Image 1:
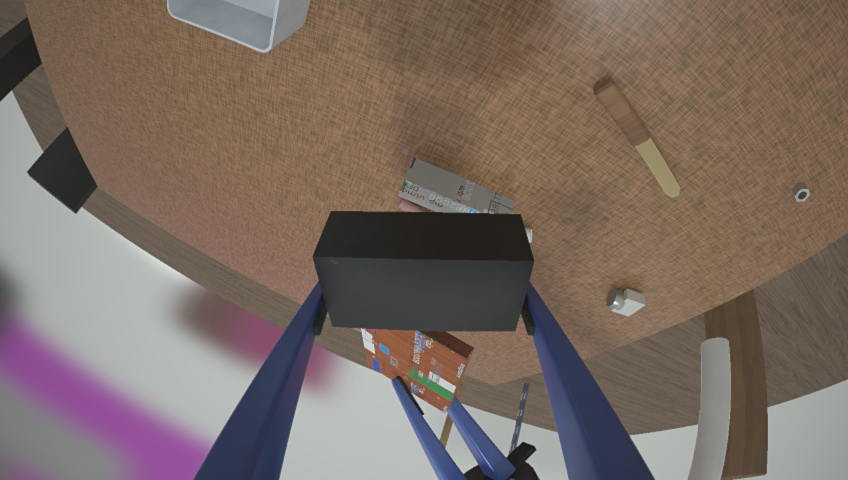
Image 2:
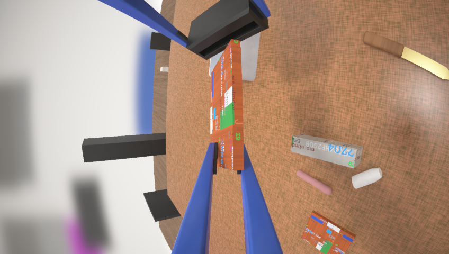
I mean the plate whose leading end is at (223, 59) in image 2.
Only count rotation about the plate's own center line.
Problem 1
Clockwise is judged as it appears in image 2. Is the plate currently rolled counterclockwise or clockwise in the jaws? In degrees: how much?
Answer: Clockwise, 17.4°
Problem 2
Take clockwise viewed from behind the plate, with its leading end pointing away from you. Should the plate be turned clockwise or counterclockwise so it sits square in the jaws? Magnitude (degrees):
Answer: Counterclockwise, 17.4°
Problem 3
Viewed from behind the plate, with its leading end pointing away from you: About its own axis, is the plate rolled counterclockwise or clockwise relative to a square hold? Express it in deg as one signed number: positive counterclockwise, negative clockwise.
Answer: -17.4
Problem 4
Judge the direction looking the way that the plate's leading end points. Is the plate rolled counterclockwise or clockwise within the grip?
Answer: Clockwise
